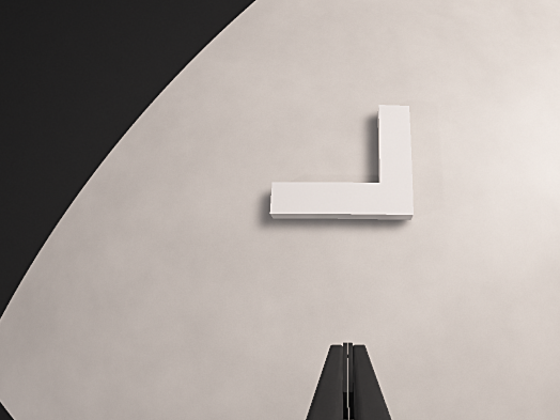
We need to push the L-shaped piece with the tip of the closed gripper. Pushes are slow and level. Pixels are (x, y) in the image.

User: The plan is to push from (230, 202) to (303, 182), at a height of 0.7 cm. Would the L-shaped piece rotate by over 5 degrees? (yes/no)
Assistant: no
